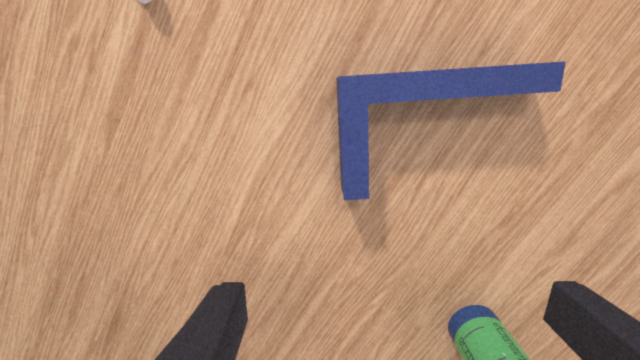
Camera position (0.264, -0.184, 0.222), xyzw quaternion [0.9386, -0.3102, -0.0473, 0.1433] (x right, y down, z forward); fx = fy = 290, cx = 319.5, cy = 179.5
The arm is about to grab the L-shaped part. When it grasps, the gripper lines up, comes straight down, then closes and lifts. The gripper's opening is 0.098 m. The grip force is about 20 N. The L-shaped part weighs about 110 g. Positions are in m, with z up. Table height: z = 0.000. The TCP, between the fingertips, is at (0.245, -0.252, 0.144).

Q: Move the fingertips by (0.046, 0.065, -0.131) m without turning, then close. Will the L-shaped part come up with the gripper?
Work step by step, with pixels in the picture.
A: Open fingertips: (282, 69) and (426, 68)
Their height above the table: 0.013 m
Way in: a finger hits the L-shaped part at (449, 69).
Answer: No

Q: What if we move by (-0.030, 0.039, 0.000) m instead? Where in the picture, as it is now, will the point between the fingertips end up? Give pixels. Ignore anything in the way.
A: (249, 265)
